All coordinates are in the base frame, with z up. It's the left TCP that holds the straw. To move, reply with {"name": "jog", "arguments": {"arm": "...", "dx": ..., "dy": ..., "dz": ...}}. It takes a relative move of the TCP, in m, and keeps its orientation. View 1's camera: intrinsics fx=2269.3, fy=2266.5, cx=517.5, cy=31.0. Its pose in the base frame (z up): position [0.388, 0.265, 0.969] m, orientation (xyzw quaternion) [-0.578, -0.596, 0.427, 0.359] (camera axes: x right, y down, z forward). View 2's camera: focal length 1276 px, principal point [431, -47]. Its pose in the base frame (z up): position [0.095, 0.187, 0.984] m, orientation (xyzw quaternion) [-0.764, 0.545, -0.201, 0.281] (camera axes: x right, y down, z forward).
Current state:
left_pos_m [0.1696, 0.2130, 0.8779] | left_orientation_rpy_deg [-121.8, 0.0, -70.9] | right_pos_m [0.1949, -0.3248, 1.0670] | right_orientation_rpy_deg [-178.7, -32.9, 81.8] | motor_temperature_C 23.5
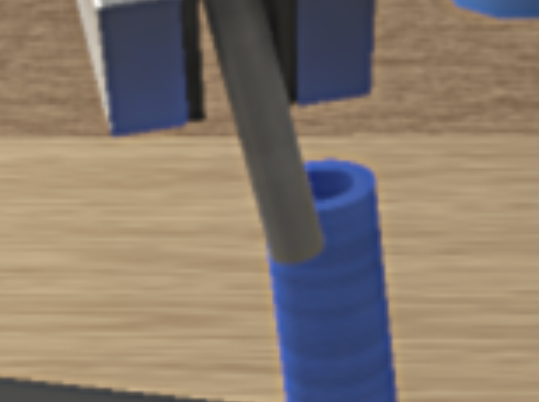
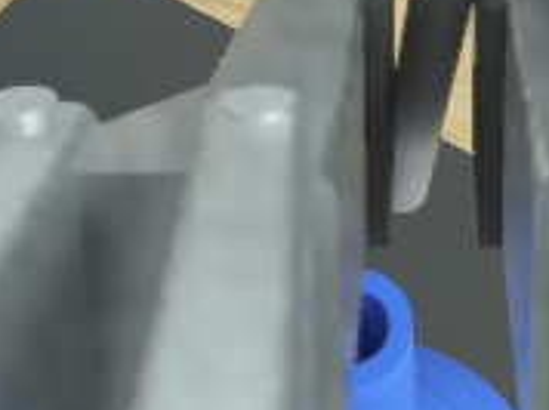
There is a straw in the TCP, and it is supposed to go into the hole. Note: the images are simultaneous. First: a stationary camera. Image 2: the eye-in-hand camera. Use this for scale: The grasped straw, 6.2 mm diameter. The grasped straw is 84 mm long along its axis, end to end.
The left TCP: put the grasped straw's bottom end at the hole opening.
{"name": "jog", "arguments": {"arm": "left", "dx": -0.0175, "dy": -0.0005, "dz": -0.0005}}
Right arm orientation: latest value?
[-178.7, -32.9, 81.8]
